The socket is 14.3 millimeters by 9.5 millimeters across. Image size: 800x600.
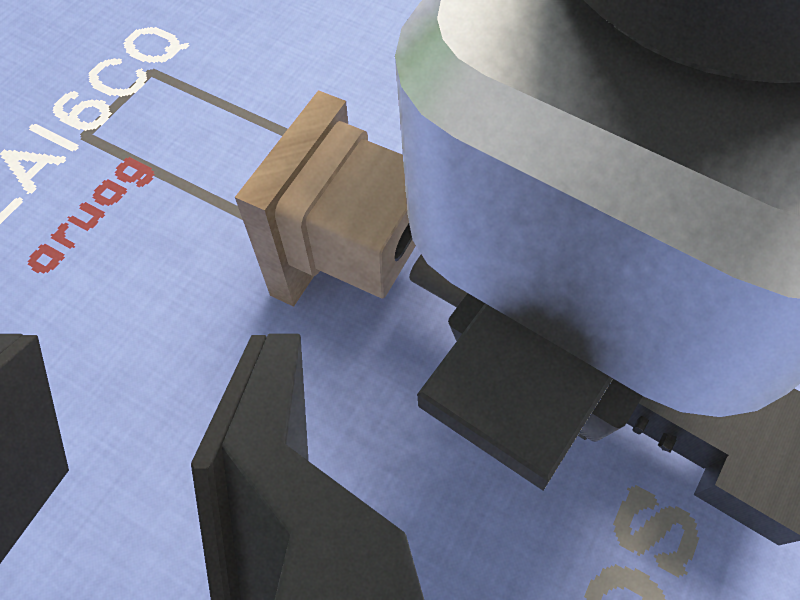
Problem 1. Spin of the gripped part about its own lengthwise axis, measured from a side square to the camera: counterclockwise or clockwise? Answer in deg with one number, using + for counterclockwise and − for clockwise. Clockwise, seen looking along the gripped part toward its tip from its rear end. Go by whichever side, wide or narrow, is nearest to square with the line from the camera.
-27
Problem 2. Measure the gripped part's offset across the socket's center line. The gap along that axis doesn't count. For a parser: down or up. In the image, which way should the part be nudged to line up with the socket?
up
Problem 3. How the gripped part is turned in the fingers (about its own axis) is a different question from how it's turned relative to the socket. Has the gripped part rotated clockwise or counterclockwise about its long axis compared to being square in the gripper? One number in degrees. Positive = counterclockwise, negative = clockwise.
0
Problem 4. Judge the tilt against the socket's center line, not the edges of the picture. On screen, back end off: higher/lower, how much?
Lower, 6°
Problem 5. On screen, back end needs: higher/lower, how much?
Higher, 6°
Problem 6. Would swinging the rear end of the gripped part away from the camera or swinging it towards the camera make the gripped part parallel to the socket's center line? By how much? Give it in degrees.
2 degrees away
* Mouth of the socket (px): x=408, y=234
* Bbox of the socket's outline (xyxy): [395, 210, 421, 259]
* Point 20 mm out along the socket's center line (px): x=482, y=266
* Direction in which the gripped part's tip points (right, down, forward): [-0.84, -0.49, 0.24]
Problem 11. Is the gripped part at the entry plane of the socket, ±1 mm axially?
No
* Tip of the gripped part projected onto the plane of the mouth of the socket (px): x=401, y=250
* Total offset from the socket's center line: 0.004 m
